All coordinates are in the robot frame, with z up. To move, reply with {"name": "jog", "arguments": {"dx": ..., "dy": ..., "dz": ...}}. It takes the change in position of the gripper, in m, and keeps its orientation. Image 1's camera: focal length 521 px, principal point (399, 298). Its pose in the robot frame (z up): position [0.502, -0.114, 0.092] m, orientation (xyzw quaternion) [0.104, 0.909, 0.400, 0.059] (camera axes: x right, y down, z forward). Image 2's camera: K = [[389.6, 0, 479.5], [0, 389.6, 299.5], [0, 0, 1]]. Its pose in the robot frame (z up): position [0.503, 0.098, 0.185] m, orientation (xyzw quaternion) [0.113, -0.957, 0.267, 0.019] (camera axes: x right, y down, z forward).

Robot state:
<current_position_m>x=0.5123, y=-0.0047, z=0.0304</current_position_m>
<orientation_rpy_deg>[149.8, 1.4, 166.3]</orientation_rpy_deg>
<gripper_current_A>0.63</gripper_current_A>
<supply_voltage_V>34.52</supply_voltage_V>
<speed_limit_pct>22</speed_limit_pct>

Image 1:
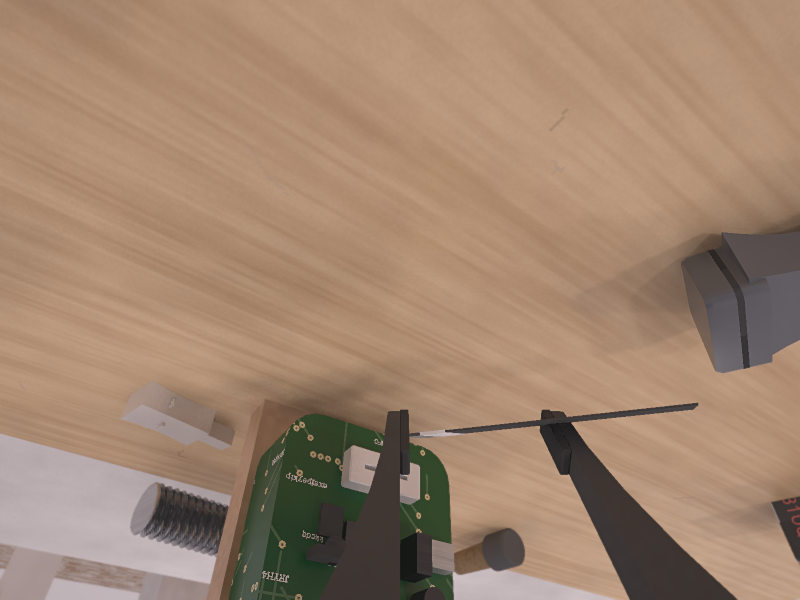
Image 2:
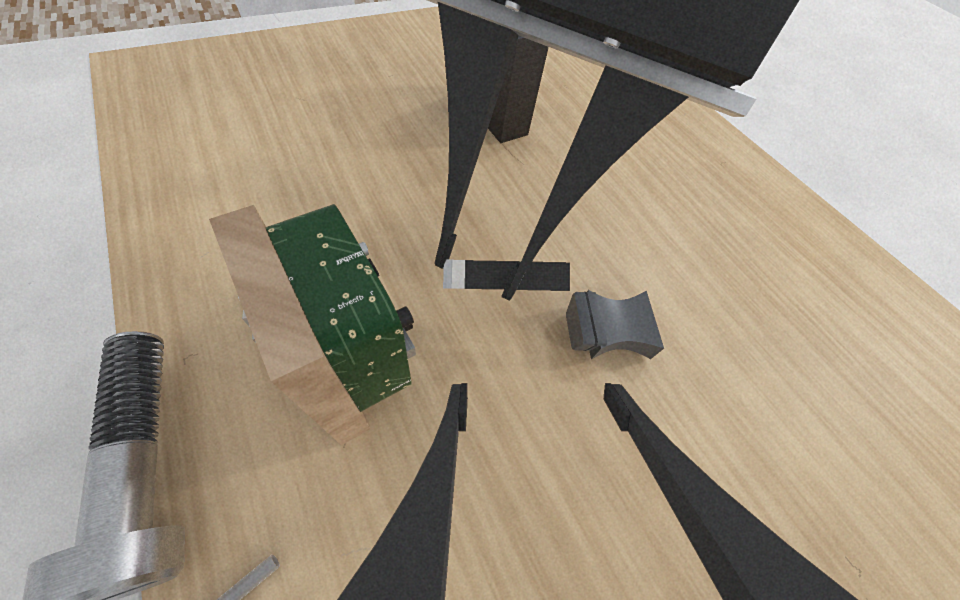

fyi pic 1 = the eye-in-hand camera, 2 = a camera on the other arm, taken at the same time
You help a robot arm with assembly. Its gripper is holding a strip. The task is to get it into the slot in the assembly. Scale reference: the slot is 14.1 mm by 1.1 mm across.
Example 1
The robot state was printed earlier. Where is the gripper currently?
x=0.5123, y=-0.0047, z=0.0304
